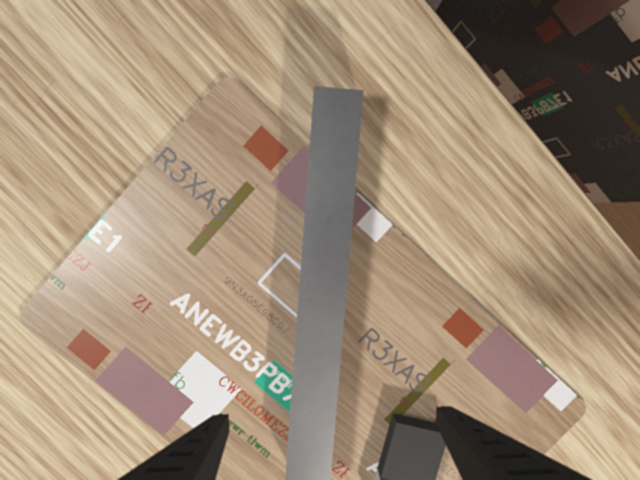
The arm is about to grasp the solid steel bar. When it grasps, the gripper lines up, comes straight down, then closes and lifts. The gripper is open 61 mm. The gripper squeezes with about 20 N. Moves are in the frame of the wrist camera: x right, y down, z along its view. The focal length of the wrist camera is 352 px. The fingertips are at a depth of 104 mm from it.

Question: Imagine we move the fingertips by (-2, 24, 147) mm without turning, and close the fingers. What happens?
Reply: It swings in the fingers, since they grip too far from its center of mass.

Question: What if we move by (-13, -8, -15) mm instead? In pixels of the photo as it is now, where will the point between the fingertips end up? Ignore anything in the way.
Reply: (285, 418)

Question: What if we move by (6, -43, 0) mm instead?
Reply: (354, 272)
